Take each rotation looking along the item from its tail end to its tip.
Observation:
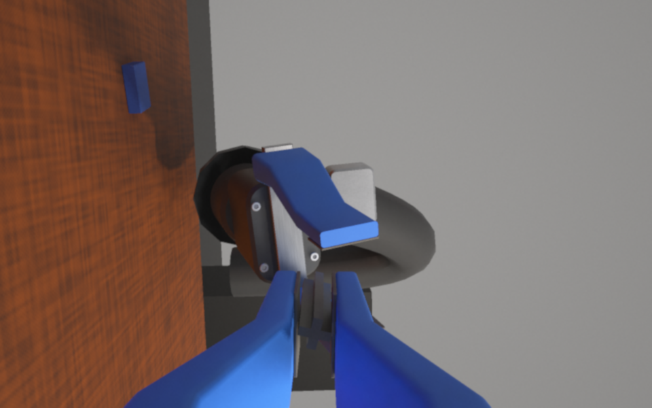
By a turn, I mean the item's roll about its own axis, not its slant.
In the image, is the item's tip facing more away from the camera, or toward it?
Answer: Away
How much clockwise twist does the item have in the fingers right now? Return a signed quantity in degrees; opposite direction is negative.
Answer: +12
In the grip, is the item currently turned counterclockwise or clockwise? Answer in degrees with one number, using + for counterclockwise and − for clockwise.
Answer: -12
